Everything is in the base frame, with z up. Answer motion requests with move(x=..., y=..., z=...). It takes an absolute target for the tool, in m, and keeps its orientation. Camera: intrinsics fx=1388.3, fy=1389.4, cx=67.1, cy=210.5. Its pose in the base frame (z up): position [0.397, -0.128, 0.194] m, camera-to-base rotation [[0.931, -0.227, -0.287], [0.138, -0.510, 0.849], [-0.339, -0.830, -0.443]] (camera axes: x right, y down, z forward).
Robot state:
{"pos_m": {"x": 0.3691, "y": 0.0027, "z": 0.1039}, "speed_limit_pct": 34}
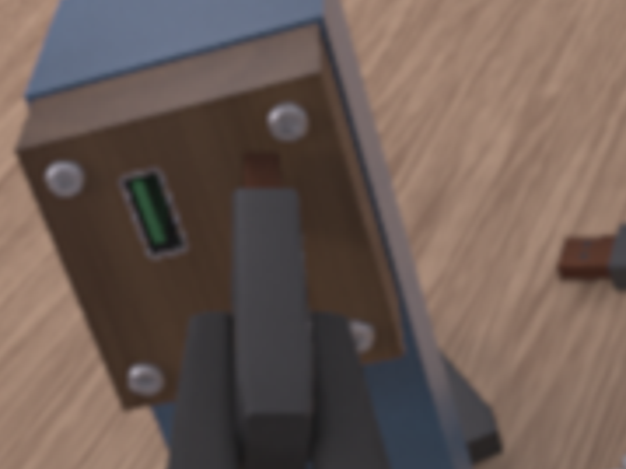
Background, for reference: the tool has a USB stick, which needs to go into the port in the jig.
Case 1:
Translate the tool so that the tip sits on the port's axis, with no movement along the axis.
move(x=0.3541, y=0.0027, z=0.1029)
